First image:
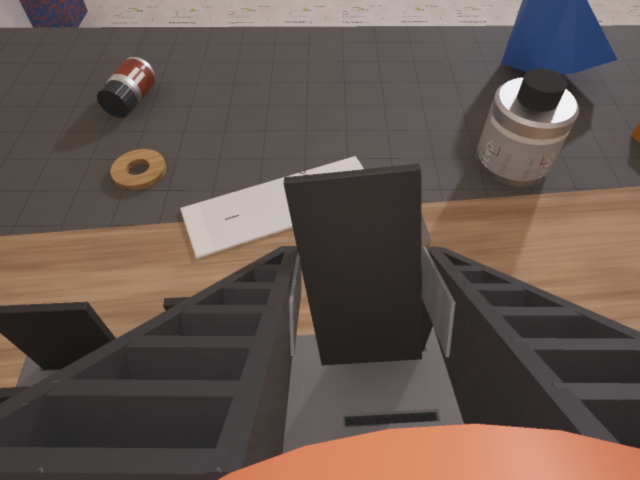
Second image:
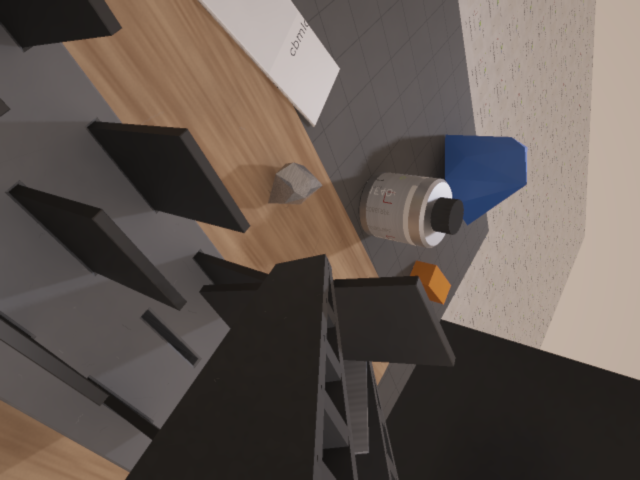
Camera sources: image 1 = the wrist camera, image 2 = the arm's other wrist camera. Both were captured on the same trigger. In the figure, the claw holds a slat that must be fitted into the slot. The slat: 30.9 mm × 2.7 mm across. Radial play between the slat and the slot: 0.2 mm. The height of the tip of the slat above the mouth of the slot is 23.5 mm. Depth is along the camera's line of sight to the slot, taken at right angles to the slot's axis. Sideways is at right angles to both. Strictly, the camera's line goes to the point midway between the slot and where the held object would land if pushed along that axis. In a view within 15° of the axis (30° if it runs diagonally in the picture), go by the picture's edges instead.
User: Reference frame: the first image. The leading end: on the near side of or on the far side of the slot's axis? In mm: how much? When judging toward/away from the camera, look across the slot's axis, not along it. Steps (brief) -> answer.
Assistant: The first image: leading end at [371, 359], slot at [391, 418]
The second image: leading end at [228, 321], slot at [173, 339]
Let g be the gap along the axis, d the offset away from the first image's camera, and s the offset to the right in the first image
s ≈ -10.8 mm
In the first image it looks 13.8 mm out along the axis: 0.32 g + 0.94 d + 0.09 s = 13.8
In the second image it looks 11.8 mm out along the axis: 0.66 g + 0.41 d + 0.63 s = 11.8
Solving: g = 23.4 mm, d = 7.8 mm
Answer: Far side, 7.8 mm
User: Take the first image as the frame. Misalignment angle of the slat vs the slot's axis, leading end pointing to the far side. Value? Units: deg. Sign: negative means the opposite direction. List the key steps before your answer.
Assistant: Leading end at [371, 359]
50 mm back along its center line: [357, 230]
If it were straight, that would be at [387, 268]
The difference has a component of 33.6 px to the far side
At about 3.4 px/mm, that's 33.6 / 3.4 = 9.9 mm
Its tail end leans asin(9.9 / 50) = 11° that way, so its leading end points to the near side
Answer: -11
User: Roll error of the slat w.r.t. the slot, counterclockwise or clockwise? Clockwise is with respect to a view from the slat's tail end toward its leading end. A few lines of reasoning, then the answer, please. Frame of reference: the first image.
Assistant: Across its leading end, its midline runs from [321, 362] to [421, 356]
Matched to the slot, that would run from [321, 364] to [421, 353]
So it's rolled about 3° clockwise
Answer: Clockwise
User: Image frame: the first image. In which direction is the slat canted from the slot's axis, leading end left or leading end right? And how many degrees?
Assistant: Right, 11°
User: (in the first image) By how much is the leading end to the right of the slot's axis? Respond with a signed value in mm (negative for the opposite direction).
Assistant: -10.8
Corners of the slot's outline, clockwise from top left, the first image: [344, 416], [436, 411], [438, 420], [345, 425]
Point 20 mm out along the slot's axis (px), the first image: [398, 397]
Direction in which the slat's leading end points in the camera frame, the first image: [0.13, 0.78, 0.61]
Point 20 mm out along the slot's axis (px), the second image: [210, 359]
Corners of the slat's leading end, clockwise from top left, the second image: [203, 285], [255, 347], [252, 354], [198, 292]
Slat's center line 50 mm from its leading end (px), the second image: [374, 323]
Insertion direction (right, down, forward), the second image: [-0.78, -0.19, 0.59]
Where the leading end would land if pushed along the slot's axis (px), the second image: [182, 301]
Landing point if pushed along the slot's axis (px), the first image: [366, 387]
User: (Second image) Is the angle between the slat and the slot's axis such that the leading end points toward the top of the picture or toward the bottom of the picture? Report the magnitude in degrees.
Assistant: Down, 16°
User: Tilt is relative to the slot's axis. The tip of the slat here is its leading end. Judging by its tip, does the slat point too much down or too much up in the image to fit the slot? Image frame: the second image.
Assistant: down
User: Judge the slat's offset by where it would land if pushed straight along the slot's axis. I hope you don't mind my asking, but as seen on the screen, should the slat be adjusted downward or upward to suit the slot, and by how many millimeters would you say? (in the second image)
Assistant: Downward, 12.6 mm
